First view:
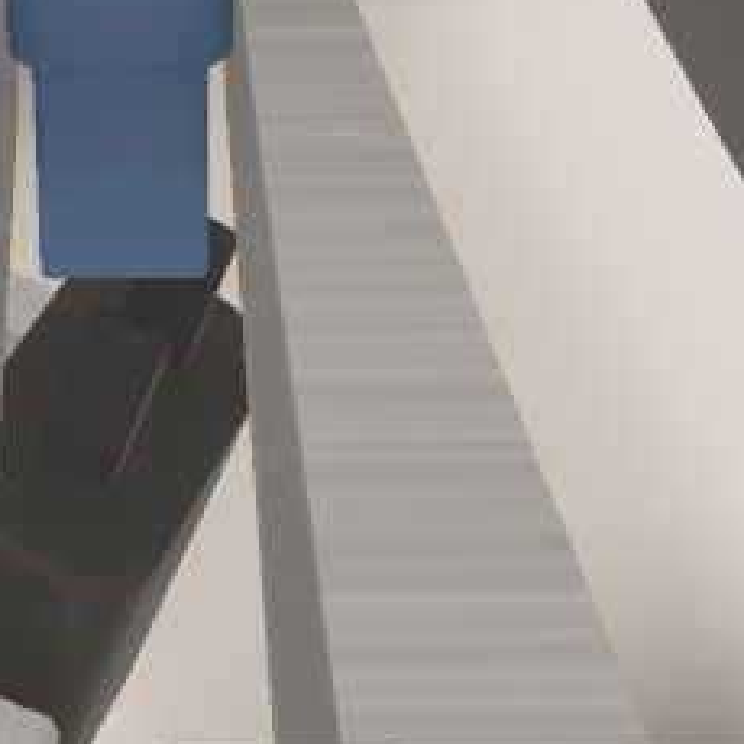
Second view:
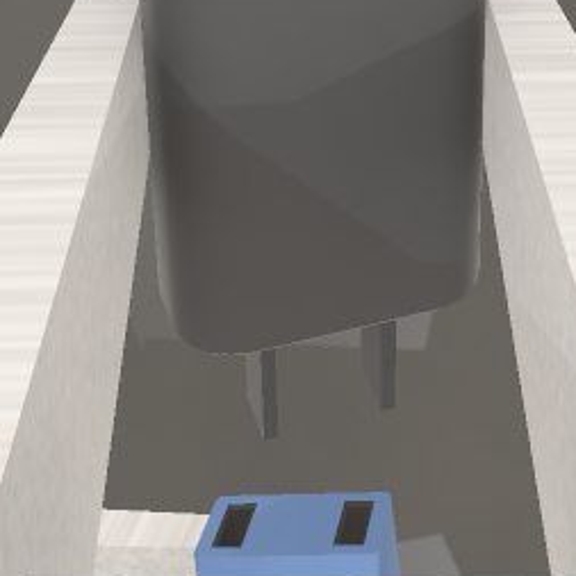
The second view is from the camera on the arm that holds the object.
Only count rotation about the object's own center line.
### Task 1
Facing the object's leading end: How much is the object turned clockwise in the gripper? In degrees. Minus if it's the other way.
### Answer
+18
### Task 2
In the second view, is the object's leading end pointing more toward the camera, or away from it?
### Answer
Away
